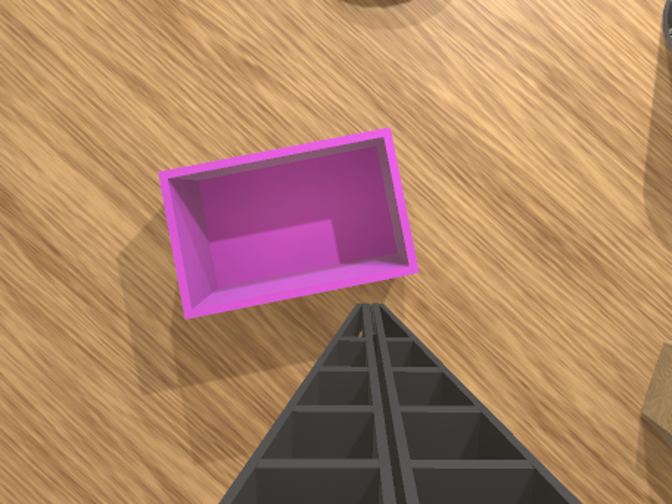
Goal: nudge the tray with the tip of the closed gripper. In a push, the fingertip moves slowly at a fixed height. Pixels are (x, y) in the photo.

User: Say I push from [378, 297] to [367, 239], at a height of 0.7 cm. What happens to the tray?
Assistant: It slides, and turns counterclockwise by about 15° (seen from above).
